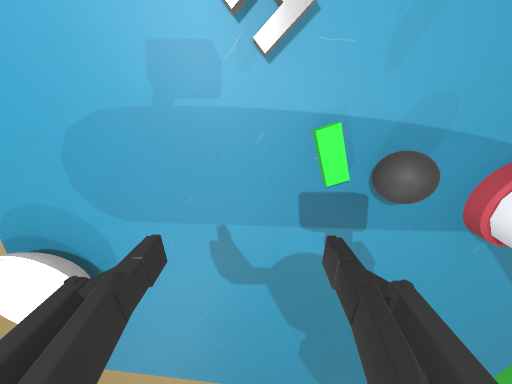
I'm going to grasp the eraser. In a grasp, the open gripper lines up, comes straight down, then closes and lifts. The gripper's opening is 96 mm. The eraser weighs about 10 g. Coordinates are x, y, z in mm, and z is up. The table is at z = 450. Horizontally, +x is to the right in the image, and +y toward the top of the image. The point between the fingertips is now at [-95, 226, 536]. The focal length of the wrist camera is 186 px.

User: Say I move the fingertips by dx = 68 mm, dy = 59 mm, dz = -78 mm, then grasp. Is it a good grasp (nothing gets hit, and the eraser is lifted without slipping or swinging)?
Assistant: Yes
